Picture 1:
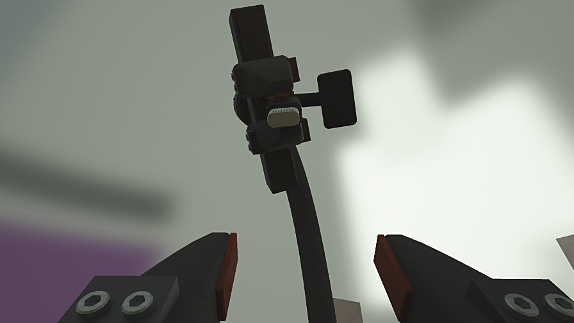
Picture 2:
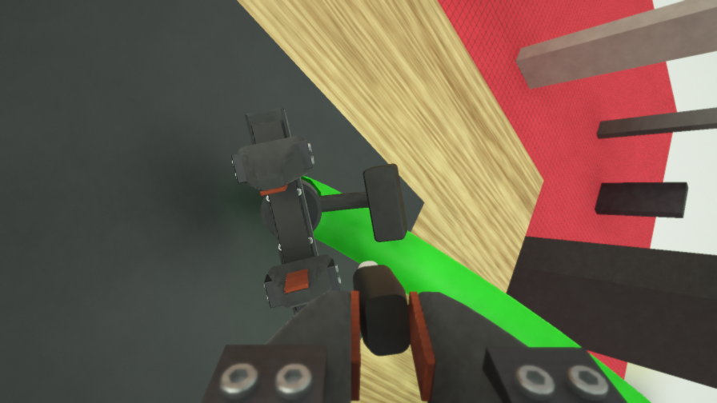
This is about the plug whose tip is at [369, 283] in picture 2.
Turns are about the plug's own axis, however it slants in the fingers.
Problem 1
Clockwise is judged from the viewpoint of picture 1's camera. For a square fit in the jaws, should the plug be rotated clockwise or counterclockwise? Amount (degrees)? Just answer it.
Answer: 6 degrees counterclockwise

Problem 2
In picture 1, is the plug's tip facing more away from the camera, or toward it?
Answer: Toward

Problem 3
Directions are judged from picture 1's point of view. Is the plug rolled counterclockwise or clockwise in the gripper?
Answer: Clockwise

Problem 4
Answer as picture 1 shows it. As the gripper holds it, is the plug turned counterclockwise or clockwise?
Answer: Clockwise

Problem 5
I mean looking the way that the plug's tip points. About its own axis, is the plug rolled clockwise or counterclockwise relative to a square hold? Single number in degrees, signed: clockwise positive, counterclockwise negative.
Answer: -6
